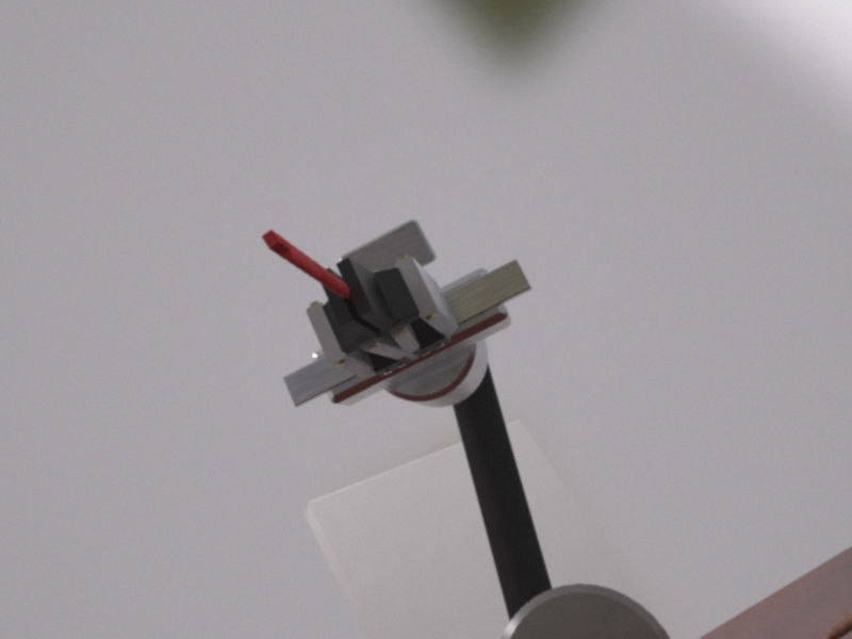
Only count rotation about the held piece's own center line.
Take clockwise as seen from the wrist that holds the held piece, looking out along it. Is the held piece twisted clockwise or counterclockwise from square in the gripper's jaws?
Clockwise
